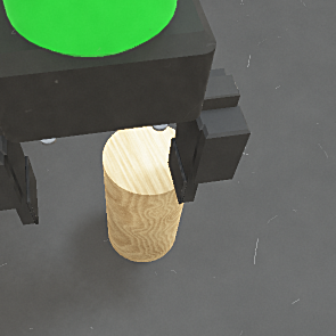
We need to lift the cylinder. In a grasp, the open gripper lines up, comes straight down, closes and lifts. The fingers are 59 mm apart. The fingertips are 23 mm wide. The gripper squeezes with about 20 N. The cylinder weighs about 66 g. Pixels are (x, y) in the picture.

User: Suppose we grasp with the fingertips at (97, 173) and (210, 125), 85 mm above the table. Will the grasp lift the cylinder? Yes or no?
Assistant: No
